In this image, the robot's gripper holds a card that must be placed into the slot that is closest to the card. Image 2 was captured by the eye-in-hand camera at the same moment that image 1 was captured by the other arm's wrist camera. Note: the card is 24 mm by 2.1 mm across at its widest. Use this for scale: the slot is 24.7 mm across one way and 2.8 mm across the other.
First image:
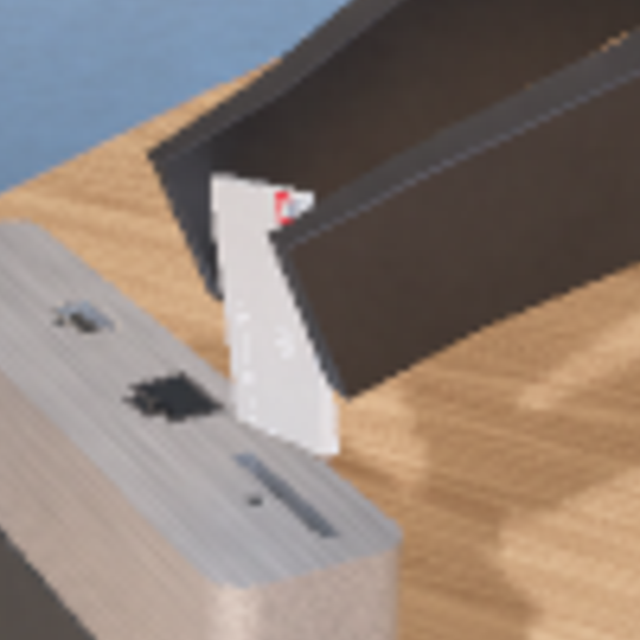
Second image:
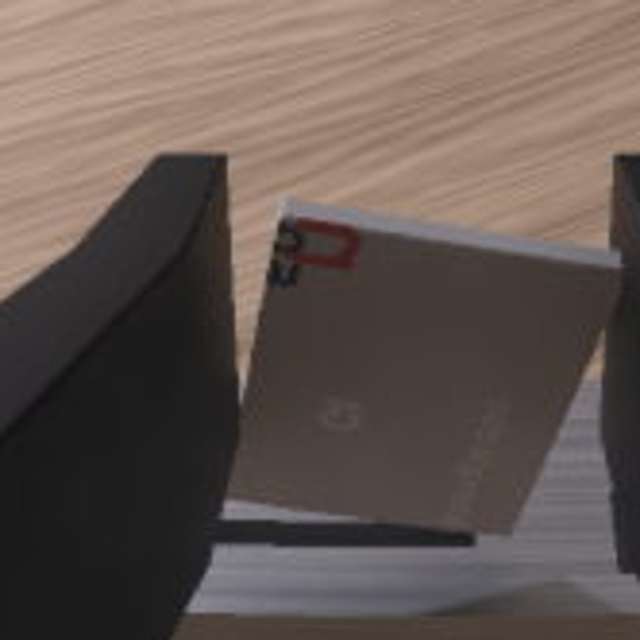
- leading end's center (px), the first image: (286, 436)
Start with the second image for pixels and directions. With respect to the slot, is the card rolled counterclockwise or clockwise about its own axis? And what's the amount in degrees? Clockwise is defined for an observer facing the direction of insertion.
0.0 deg
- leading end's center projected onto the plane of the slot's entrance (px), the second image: (370, 553)
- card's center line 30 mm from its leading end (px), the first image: (260, 201)
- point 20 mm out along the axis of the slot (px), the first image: (282, 348)
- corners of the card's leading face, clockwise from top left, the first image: (237, 420), (251, 416), (339, 454), (324, 458)
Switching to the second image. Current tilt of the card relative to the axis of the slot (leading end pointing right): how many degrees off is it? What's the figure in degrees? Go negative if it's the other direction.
-12.2
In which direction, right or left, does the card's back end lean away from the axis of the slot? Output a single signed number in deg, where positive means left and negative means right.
-12.2
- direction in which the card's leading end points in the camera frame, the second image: [-0.21, 0.78, 0.59]
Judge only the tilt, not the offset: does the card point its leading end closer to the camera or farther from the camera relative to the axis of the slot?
farther
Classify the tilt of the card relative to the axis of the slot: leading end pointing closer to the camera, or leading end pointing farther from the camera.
farther
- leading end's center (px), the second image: (368, 511)
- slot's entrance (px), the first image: (284, 493)
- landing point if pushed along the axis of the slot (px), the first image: (286, 479)
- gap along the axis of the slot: 6.1 mm
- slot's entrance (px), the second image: (334, 534)
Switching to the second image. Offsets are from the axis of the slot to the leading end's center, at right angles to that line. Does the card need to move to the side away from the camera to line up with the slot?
Yes
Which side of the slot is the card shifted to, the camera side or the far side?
The camera side, 2.2 mm.
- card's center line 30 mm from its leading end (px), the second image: (451, 255)
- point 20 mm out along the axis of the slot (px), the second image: (323, 381)
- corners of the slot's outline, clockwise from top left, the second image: (196, 518), (475, 521), (476, 547), (193, 543)
